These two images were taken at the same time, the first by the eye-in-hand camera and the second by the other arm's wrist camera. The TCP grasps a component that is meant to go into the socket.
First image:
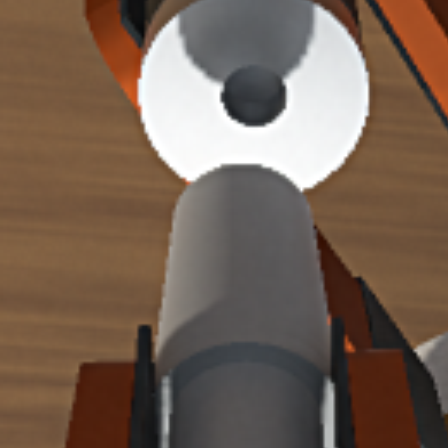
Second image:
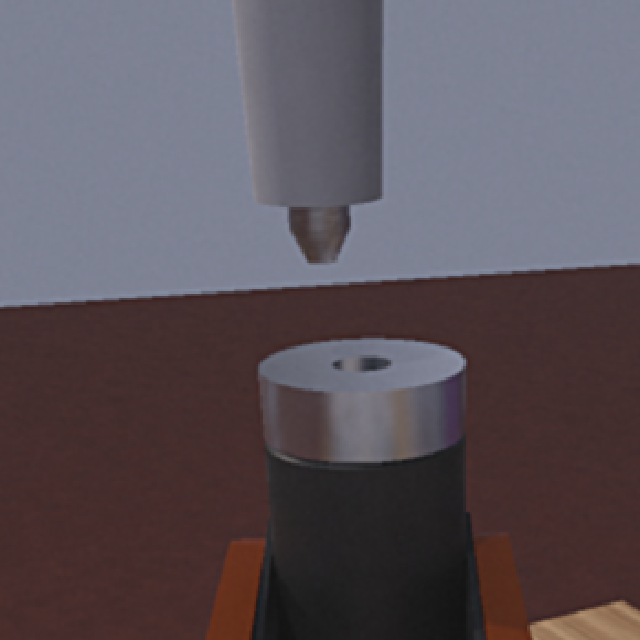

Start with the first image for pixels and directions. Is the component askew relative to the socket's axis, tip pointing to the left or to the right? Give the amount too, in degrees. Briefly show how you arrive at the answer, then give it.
Tip at [242, 195]
30 mm back along its center line: [245, 417]
If it were straight, that would be at [245, 417]
The difference has a component of 0.0 px to the left
At about 16.71 px/mm, that's 0.0 / 16.71 = 0.0 mm
Its rear end leans asin(0.0 / 30) = 0° that way
Answer: 0°
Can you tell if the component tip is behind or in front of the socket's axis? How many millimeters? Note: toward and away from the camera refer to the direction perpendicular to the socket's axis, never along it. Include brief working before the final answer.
The first image: tip at [242, 195], socket at [254, 96]
The second image: tip at [321, 261], socket at [362, 363]
Let g be the gap along the axis, d the offset away from the first image's camera, and s the offset to the right in the first image
s ≈ -1.0 mm
In the first image it looks 7.0 mm out along the axis: 0.4 g + 0.92 d + 0.01 s = 7.0
In the second image it looks 7.9 mm out along the axis: 0.97 g - 0.21 d - 0.13 s = 7.9
Solving: g = 8.8 mm, d = 3.8 mm
Answer: 3.8 mm behind
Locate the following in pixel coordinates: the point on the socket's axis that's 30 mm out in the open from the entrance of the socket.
[259, 290]
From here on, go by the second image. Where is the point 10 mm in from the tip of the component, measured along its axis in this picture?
[314, 123]
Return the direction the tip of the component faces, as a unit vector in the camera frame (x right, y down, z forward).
[0.02, 0.90, 0.44]
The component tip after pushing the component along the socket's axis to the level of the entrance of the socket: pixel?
[327, 373]
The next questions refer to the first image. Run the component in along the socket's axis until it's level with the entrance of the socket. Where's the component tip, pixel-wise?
[242, 143]
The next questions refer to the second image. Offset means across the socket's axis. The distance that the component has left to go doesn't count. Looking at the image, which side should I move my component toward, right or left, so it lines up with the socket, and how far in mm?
Right, 2.9 mm
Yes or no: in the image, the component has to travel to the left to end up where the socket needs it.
No
